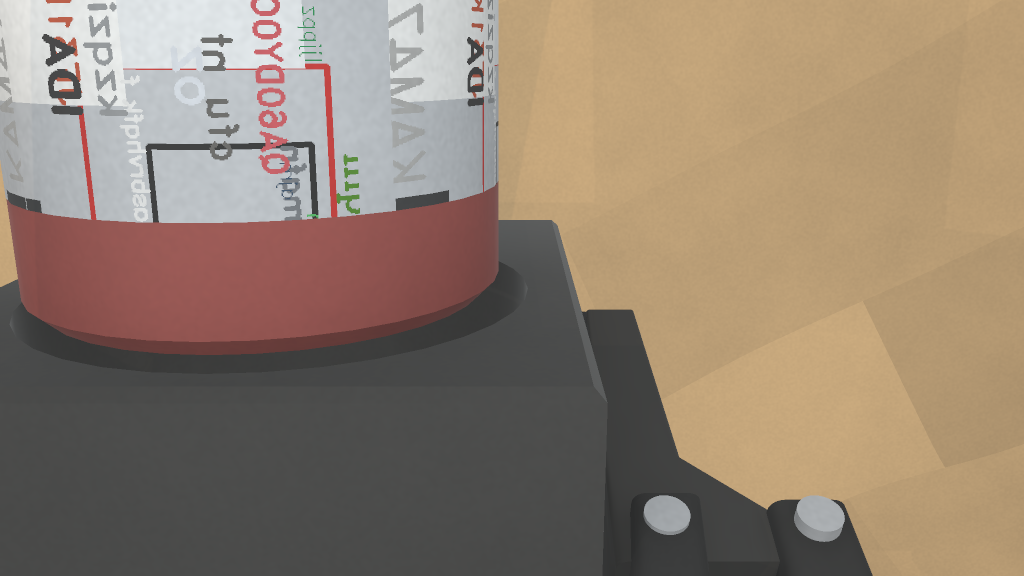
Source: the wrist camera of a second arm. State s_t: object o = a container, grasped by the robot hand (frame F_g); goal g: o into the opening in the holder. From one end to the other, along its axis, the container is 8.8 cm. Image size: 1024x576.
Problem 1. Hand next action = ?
It's lined up and straight, so push it straight in.
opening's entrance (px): [285, 288]
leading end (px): [275, 286]
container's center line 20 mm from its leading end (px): [264, 122]
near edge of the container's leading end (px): [278, 352]

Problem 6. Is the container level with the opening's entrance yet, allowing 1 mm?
yes
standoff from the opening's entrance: 0.2 mm
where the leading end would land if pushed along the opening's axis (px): [275, 287]
